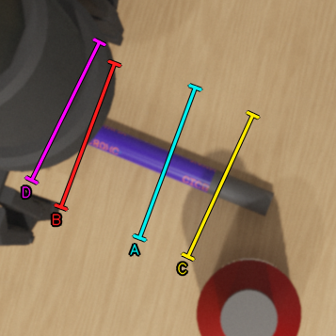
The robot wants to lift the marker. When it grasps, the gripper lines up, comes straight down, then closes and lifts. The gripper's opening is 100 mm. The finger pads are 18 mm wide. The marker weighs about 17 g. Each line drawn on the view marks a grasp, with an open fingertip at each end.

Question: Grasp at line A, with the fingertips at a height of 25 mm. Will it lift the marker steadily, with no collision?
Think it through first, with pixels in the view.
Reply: Open fingertips: [139, 237] and [195, 87]
Way in: clear.
Between the pads: nothing. They close 9 mm short of it.
Answer: No.
